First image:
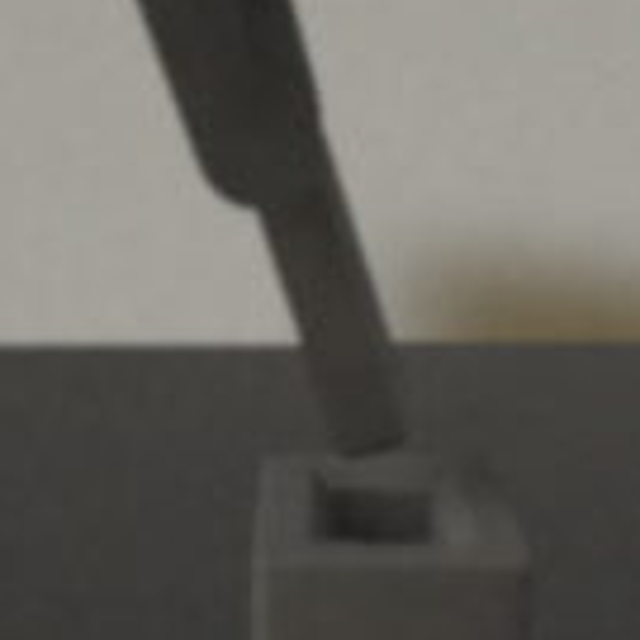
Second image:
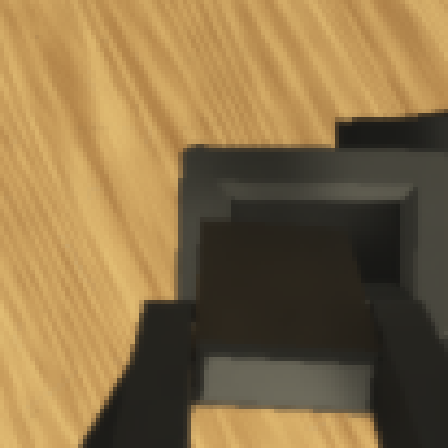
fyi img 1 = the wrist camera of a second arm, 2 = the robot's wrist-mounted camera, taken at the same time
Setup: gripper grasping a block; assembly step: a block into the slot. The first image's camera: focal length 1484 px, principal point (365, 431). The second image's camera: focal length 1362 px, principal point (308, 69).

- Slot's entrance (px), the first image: (386, 501)
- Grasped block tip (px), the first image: (376, 425)
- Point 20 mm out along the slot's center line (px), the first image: (392, 281)
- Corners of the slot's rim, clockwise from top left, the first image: (329, 470), (434, 471), (452, 538), (331, 536)
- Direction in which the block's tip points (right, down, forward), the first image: [0.30, 0.90, 0.31]
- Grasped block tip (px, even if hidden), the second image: (271, 246)
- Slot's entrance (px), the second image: (315, 240)
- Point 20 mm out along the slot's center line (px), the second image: (314, 238)
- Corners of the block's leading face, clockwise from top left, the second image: (209, 224), (335, 233), (332, 267), (206, 258)
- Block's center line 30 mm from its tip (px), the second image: (283, 346)
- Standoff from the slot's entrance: 5.8 mm
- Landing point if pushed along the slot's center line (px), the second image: (272, 246)
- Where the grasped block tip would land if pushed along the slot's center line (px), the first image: (375, 485)

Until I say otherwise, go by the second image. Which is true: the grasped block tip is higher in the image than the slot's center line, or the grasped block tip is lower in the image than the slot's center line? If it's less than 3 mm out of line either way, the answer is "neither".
neither

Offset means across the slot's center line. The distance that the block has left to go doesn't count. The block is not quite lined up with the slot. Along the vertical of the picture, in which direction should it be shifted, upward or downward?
Upward

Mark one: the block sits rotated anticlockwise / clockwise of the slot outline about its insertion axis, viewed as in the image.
clockwise

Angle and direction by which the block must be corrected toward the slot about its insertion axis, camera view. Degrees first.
4° counterclockwise

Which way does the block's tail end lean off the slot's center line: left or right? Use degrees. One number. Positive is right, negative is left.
4

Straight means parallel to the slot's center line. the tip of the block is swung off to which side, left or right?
left

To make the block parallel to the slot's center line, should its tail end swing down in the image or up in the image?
Up

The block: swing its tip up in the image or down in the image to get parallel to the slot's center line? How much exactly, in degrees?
Down, 19°

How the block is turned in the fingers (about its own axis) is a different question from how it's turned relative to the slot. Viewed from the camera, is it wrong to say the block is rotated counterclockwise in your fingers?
Yes
